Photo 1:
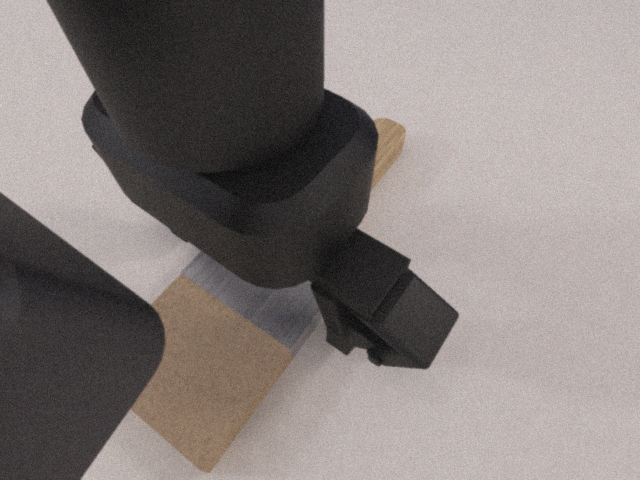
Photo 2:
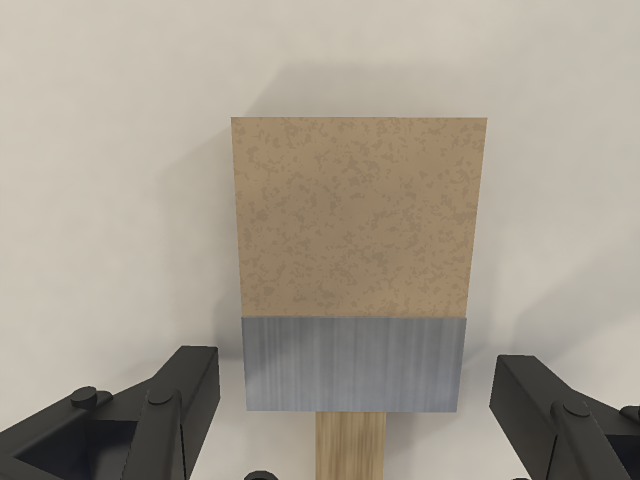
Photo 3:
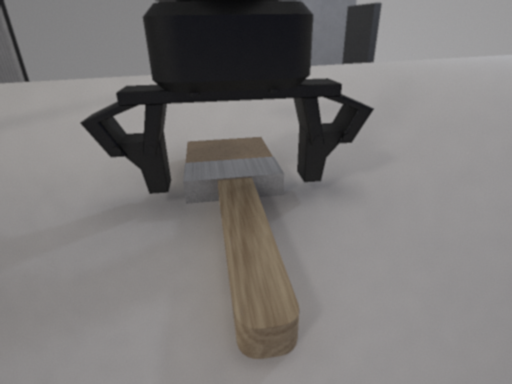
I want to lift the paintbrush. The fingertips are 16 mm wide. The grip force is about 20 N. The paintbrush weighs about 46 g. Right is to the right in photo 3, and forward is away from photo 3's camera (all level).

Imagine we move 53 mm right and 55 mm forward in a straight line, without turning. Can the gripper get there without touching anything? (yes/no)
no
